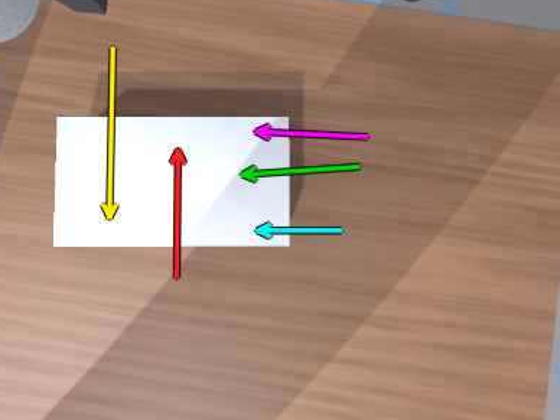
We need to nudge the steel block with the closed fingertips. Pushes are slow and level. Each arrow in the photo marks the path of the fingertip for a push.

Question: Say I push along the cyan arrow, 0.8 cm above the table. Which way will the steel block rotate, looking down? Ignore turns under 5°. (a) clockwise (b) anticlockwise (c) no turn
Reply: a
